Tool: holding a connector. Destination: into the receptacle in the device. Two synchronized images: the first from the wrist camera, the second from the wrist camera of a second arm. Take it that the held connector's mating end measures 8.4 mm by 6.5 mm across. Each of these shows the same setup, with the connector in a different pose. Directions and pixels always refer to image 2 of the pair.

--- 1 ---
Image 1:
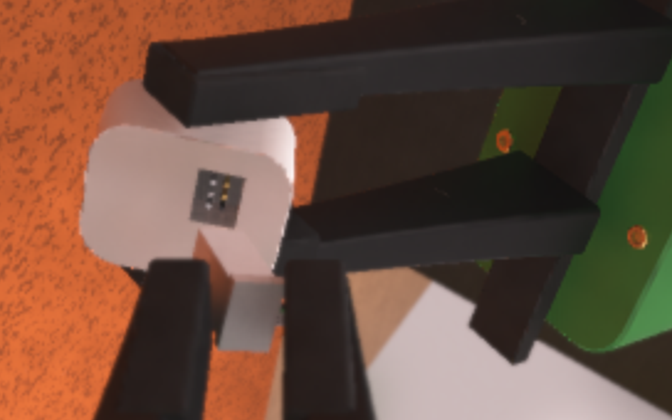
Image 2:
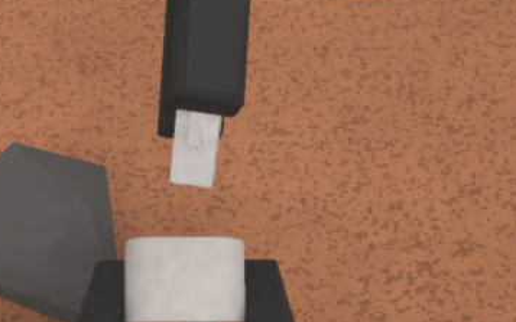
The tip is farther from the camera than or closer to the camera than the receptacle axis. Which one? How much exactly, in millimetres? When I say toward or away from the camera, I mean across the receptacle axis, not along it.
closer, 0.8 mm

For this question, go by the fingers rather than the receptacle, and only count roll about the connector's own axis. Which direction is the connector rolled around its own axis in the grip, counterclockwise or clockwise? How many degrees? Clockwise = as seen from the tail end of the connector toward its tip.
clockwise, 15°

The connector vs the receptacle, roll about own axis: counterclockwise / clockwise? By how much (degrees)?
clockwise, 3°

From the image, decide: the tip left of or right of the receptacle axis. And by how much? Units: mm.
left, 1.7 mm

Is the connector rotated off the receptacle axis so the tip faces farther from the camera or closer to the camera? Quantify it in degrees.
farther, 20°
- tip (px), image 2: (192, 184)
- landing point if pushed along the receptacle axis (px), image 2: (192, 245)

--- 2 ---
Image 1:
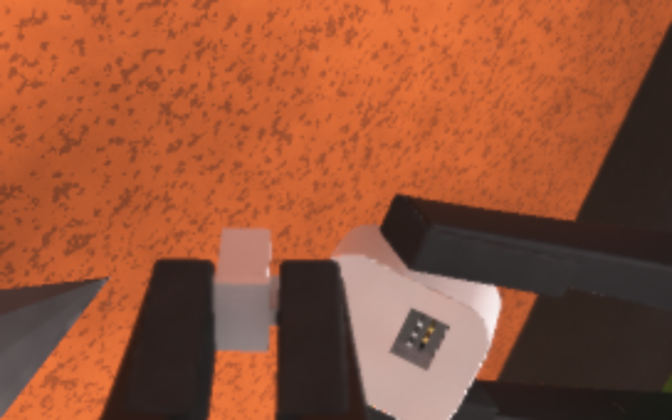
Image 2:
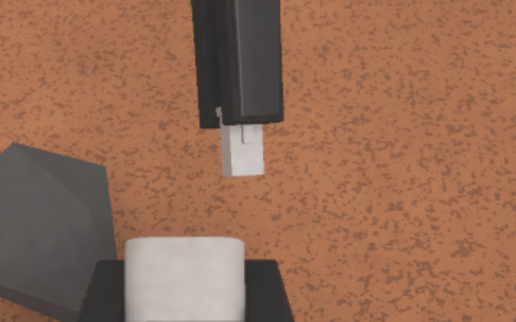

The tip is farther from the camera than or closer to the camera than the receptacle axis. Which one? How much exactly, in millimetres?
farther, 27.3 mm

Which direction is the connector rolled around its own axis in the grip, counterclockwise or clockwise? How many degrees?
clockwise, 1°

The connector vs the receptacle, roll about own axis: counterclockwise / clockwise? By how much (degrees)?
counterclockwise, 19°

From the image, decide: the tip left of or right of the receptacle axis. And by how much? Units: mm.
right, 9.8 mm

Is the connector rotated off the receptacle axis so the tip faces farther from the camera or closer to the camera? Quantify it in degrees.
farther, 17°
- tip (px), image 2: (243, 175)
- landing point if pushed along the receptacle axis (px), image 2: (244, 263)

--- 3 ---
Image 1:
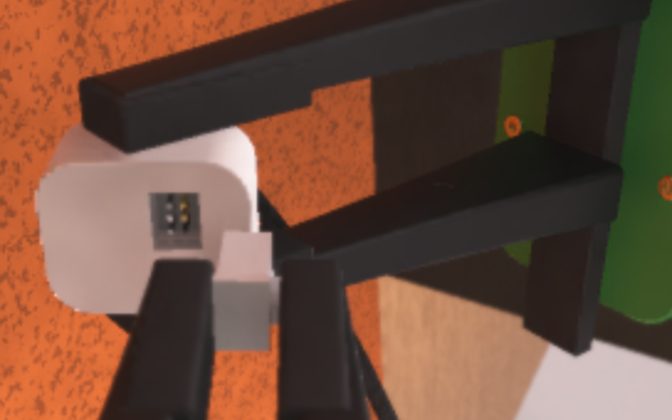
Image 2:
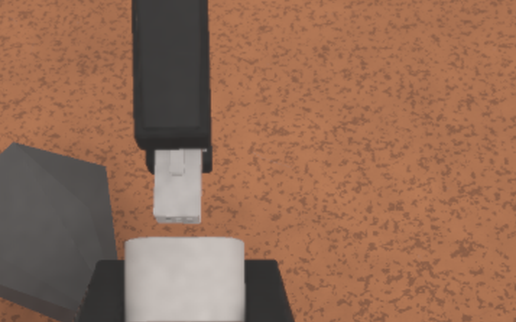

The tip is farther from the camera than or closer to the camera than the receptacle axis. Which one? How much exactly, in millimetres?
closer, 9.9 mm

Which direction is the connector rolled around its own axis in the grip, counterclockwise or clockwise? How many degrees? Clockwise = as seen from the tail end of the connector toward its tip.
0°

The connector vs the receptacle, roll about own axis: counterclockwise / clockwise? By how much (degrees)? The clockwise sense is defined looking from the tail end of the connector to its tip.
clockwise, 1°

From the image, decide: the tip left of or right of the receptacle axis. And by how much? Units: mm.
left, 4.5 mm

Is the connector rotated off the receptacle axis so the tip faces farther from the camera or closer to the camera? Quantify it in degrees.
closer, 1°
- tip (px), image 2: (177, 219)
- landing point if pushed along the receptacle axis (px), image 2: (177, 237)
